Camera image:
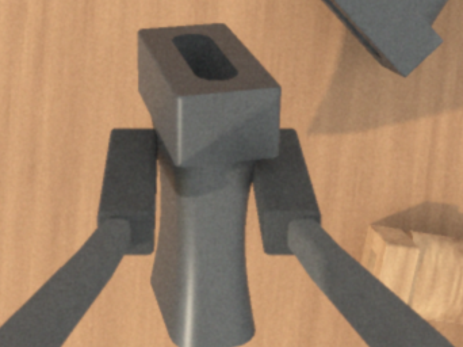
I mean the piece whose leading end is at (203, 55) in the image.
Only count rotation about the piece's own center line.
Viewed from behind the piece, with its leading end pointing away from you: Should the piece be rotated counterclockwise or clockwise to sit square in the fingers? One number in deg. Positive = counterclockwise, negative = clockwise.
+13
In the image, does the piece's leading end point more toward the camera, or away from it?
toward
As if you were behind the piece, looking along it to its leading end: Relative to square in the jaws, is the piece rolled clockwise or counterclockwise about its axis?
clockwise
